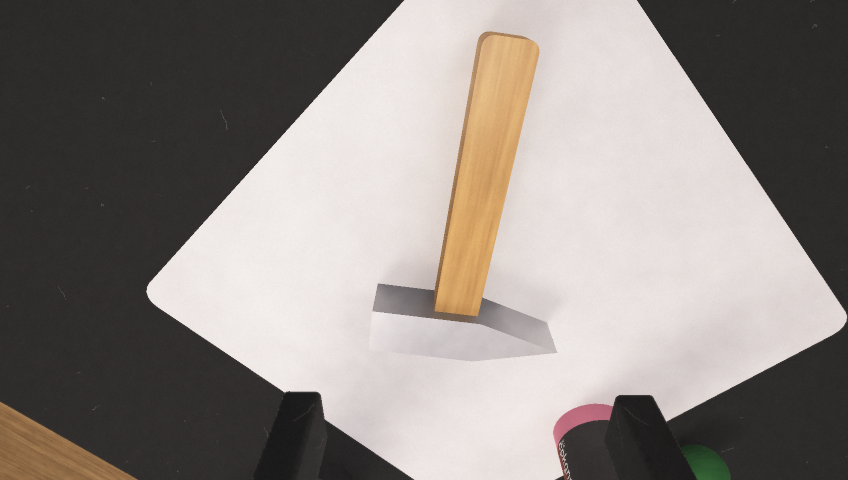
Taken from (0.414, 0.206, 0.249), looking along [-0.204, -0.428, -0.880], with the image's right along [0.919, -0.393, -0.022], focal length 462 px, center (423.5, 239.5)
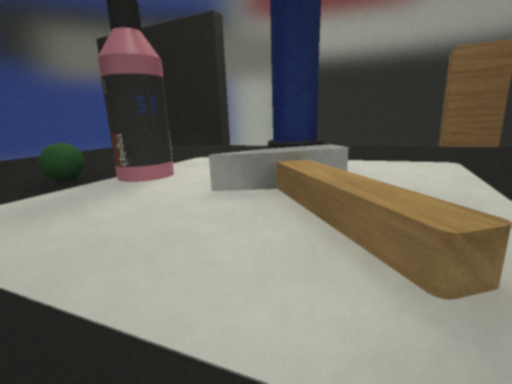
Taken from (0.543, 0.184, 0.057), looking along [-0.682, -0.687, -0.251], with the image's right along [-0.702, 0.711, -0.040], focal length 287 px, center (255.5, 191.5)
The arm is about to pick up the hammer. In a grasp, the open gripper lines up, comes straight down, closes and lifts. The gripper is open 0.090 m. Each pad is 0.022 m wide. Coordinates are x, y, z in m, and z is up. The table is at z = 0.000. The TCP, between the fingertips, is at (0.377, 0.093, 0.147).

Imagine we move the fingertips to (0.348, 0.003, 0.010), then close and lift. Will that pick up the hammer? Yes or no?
No

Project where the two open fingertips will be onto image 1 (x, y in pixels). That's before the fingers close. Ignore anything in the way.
(394, 349) and (528, 351)

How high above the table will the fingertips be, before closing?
0.010 m

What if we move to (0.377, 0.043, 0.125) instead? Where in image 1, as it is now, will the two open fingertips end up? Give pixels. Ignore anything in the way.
(395, 451) and (618, 455)

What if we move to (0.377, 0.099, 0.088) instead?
(346, 295) and (559, 296)
